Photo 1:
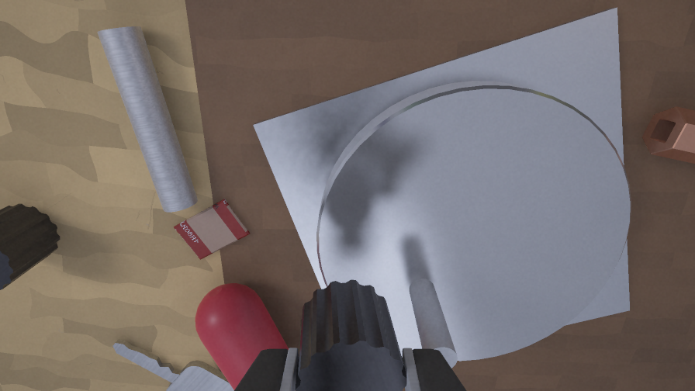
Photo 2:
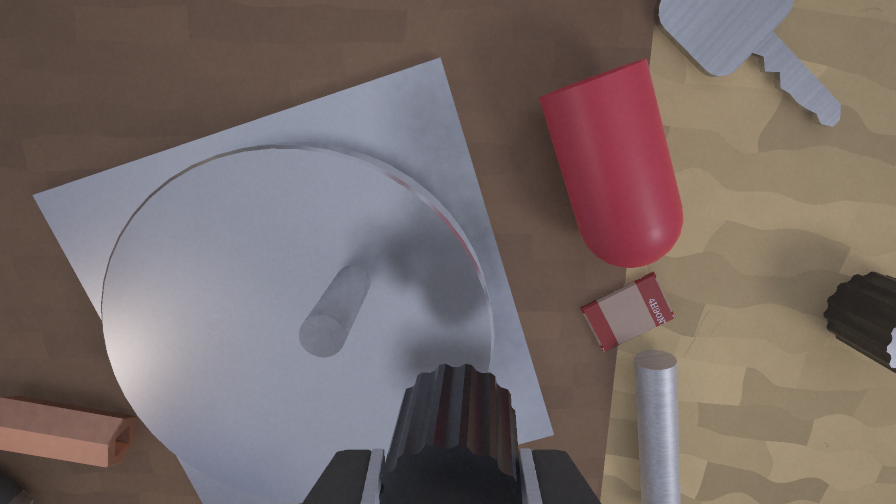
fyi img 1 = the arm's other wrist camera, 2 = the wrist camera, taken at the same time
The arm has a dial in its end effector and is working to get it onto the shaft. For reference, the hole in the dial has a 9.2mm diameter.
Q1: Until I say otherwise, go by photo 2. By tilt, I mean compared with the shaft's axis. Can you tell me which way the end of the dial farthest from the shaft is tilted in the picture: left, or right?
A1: Left
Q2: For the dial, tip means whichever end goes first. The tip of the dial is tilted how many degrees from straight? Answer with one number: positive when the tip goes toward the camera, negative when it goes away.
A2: +4.6°
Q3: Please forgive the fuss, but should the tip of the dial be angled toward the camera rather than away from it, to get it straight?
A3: No
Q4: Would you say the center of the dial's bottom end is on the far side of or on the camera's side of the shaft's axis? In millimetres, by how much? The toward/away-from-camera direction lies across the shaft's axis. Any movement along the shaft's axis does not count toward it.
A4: 9.2 mm to the far side
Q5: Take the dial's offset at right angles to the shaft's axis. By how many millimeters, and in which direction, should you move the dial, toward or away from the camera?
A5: 9.2 mm toward the camera
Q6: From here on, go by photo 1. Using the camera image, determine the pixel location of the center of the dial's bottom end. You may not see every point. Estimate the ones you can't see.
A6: (345, 318)
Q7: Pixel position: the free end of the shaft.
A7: (441, 359)
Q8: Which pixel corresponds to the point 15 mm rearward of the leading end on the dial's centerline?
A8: (349, 362)
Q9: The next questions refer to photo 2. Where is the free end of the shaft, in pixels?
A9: (321, 336)
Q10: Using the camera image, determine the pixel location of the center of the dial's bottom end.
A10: (457, 412)
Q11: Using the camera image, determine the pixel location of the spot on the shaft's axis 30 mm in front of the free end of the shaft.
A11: (265, 436)
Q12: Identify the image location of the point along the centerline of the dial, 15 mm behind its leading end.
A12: (452, 469)
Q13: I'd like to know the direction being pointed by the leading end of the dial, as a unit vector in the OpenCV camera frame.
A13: [0.07, -0.33, 0.94]
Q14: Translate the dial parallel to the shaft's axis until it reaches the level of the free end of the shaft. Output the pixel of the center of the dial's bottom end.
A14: (457, 407)
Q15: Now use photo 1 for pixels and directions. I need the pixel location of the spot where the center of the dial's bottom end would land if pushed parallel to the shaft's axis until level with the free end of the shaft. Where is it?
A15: (345, 313)
